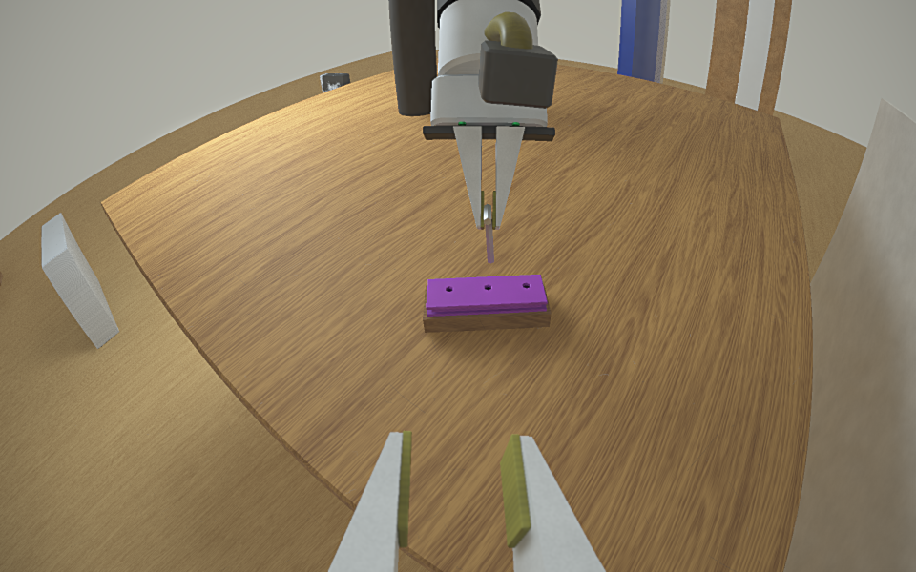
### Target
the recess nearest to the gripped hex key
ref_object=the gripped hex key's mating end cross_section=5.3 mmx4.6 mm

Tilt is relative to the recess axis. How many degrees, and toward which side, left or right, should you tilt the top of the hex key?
2.2 degrees, right

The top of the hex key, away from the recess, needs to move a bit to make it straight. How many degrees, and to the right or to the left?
2.2° to the right

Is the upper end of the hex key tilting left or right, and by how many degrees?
Left, 2.2 degrees

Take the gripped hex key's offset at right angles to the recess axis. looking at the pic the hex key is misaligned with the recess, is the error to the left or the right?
to the right

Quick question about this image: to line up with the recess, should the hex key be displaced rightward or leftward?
It should be displaced leftward.

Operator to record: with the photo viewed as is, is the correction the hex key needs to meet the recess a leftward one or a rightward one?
Leftward
